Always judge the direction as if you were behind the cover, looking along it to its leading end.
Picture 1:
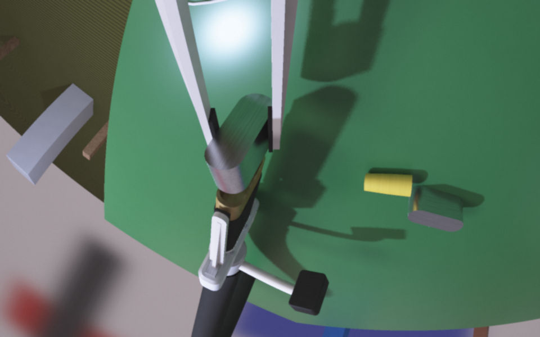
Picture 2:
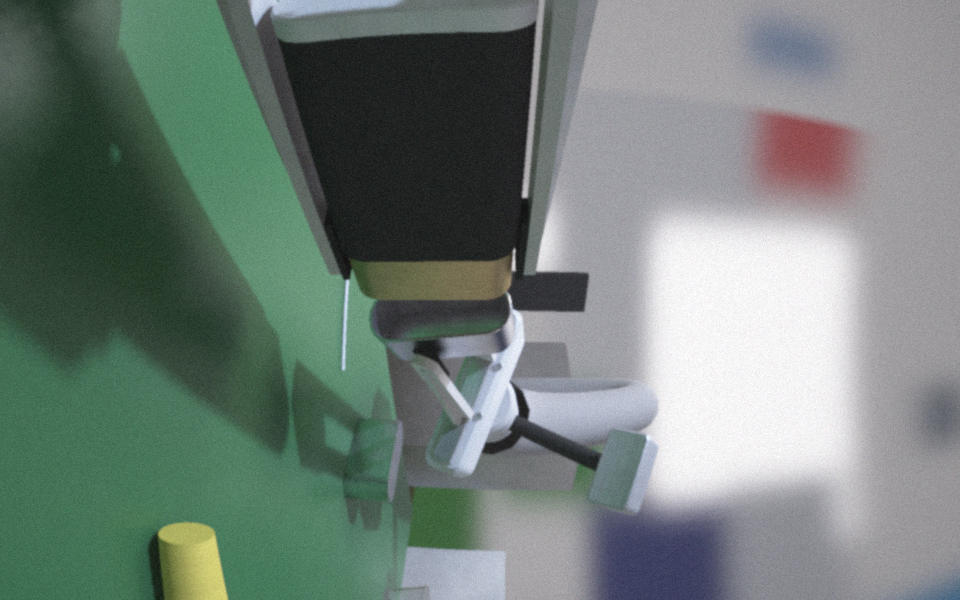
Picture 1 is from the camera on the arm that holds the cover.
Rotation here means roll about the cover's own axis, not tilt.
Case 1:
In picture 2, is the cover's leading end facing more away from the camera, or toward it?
Toward
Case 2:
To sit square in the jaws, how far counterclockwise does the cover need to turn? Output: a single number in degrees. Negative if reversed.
+25
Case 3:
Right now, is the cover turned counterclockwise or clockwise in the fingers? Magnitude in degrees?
Clockwise, 25 degrees
